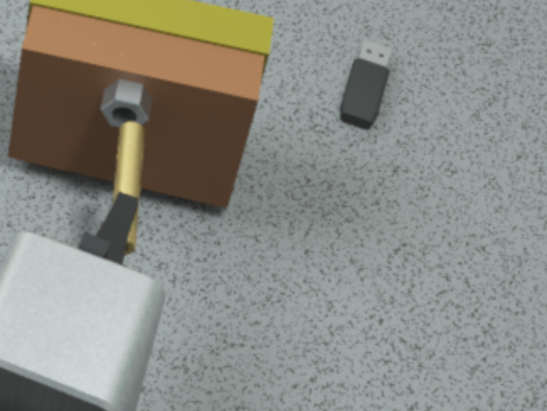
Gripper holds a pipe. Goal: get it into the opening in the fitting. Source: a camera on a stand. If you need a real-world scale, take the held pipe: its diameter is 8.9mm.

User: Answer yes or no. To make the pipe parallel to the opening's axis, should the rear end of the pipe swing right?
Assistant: no
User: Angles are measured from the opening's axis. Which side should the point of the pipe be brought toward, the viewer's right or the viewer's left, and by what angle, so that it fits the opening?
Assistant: The viewer's right, 5°
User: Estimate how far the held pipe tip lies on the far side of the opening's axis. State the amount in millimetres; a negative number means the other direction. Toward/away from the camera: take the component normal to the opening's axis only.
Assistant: -1
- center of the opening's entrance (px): [124, 115]
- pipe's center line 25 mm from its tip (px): [127, 187]
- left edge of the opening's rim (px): [111, 112]
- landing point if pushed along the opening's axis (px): [135, 115]
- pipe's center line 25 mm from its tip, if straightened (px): [121, 186]
